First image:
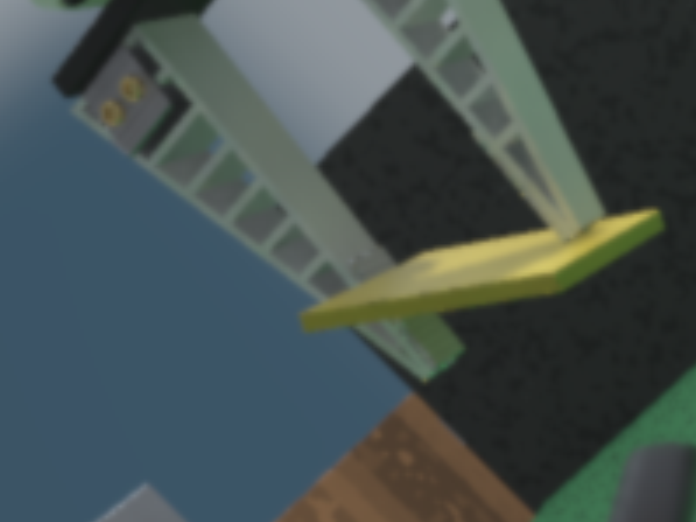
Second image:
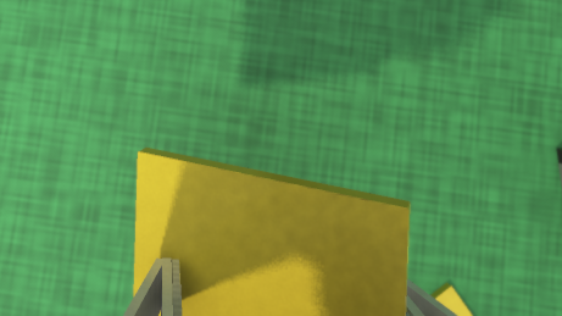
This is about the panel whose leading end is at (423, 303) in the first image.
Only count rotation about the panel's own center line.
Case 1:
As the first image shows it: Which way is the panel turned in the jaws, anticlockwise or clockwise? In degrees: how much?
clockwise, 29°
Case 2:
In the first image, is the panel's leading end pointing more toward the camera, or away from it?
toward
